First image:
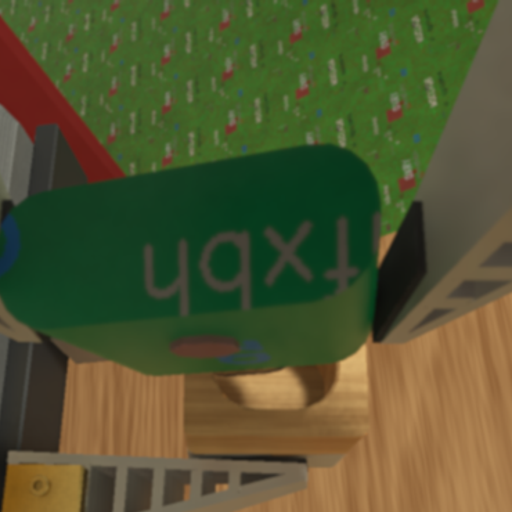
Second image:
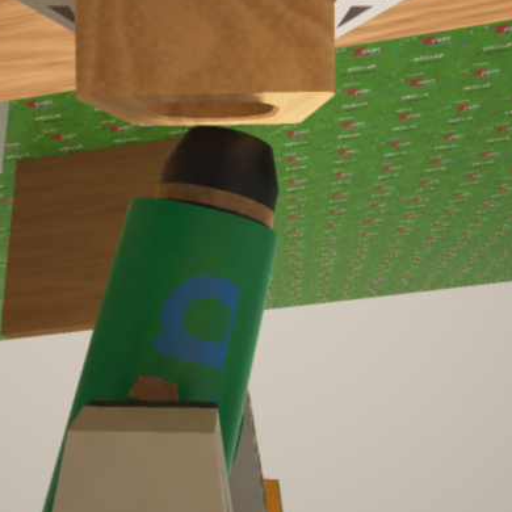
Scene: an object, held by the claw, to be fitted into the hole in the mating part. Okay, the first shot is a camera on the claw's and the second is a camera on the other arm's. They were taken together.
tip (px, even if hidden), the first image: (252, 339)
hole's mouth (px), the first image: (275, 365)
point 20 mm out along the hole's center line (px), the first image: (291, 309)
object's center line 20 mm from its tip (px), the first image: (225, 308)
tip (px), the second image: (229, 150)
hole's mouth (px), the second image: (211, 113)
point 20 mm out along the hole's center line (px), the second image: (212, 264)
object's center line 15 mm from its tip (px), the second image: (200, 270)
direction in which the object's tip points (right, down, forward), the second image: [0.23, -0.94, 0.23]
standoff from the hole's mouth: 0.0051 m
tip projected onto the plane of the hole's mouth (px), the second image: (229, 108)
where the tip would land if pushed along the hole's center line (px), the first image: (250, 352)
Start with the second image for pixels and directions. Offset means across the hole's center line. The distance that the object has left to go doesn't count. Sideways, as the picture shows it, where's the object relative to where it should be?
Too far right
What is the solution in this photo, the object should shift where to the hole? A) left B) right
A
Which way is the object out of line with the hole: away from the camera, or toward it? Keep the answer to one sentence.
It is out of line toward the camera.
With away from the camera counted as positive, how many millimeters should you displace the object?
4.5 mm
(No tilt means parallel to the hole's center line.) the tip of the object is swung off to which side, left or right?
right
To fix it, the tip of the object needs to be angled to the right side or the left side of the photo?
It needs to be angled to the left side.
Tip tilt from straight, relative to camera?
15° away from the camera.
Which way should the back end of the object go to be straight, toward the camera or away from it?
Away from the camera, by 15°.
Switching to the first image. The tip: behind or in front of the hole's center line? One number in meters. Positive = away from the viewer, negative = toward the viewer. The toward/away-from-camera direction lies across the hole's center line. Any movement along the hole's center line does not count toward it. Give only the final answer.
0.0014
